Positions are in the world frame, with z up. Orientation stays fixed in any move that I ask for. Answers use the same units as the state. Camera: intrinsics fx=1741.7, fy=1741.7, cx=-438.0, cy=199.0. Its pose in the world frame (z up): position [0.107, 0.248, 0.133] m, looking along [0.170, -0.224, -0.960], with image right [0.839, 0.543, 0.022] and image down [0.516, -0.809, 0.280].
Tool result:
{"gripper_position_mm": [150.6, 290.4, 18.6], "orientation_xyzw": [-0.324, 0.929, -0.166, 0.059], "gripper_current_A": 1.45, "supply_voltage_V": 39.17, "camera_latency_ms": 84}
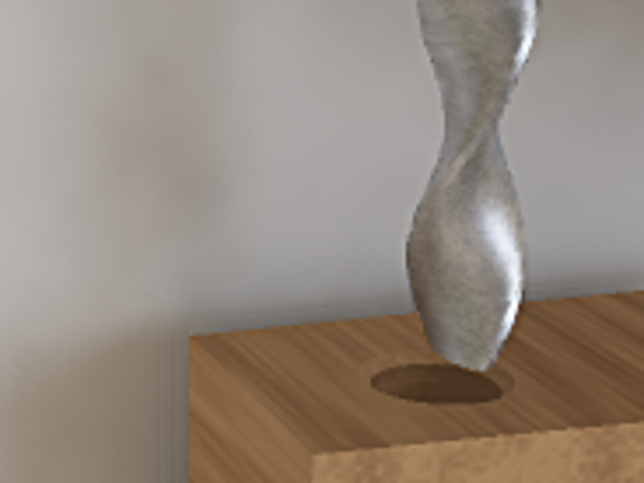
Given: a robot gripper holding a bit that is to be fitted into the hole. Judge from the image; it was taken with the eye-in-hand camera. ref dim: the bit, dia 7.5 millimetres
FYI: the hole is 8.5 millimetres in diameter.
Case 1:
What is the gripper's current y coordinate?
290.4 mm
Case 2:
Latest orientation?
[-0.324, 0.929, -0.166, 0.059]
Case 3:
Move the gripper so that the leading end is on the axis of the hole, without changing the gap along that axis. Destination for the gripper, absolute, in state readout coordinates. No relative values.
[150.5, 290.3, 15.7]
